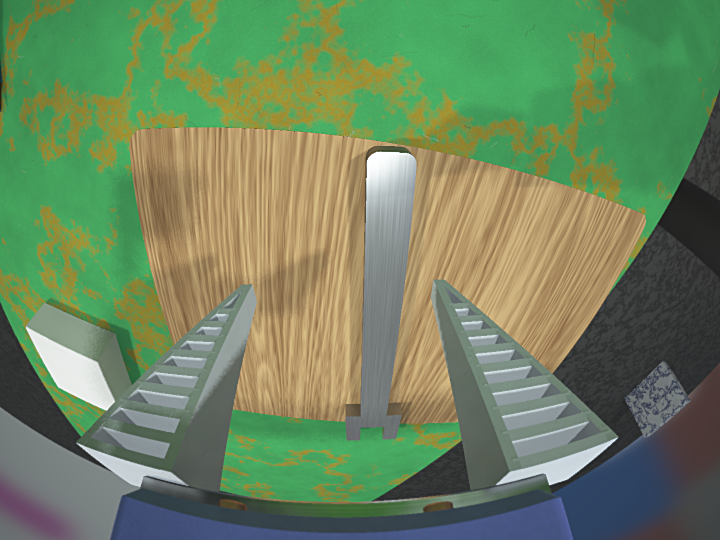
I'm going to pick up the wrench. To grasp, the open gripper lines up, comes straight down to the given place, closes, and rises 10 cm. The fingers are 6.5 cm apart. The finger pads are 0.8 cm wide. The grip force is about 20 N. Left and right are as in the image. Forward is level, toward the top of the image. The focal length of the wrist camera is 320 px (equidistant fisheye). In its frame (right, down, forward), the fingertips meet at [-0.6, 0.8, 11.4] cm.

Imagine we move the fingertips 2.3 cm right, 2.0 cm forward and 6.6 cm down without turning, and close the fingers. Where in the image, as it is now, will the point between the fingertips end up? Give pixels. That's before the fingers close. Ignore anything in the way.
[388, 177]

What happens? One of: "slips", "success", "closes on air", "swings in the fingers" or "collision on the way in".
swings in the fingers

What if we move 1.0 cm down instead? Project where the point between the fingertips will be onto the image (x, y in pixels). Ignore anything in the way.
[342, 275]

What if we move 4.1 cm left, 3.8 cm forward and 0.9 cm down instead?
[219, 186]

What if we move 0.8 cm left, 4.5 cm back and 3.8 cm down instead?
[332, 313]

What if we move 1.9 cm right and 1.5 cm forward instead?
[399, 255]

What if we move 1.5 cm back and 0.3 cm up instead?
[343, 326]

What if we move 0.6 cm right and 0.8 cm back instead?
[359, 307]

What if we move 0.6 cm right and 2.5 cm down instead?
[357, 254]
